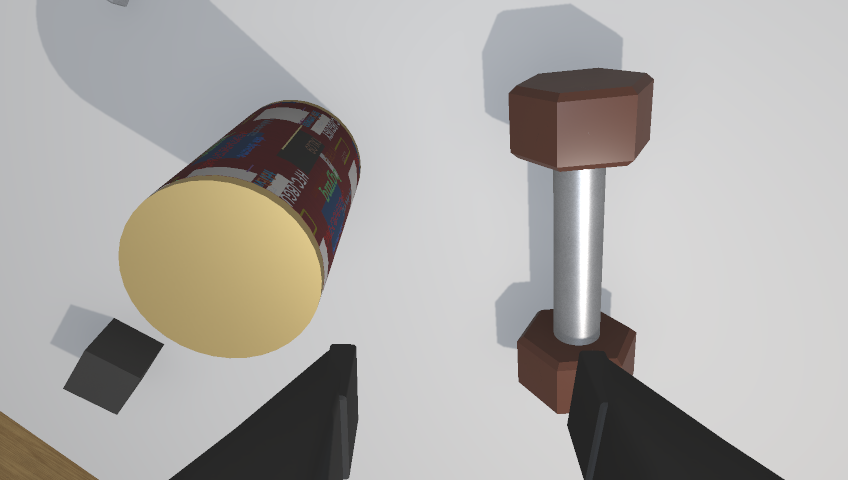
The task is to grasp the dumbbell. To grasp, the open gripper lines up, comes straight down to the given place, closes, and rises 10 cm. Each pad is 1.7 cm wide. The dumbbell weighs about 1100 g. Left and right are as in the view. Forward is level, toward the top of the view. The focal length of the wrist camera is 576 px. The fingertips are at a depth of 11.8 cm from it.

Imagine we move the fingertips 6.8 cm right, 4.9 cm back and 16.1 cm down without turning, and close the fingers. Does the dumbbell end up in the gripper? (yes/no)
no

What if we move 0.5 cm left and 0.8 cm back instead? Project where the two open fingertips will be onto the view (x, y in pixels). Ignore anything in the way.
(335, 415) and (544, 420)

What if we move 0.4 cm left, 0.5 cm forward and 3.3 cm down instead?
(354, 282) and (528, 287)

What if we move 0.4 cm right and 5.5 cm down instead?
(391, 261) and (542, 265)

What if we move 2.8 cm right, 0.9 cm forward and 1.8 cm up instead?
(510, 410) and (768, 416)
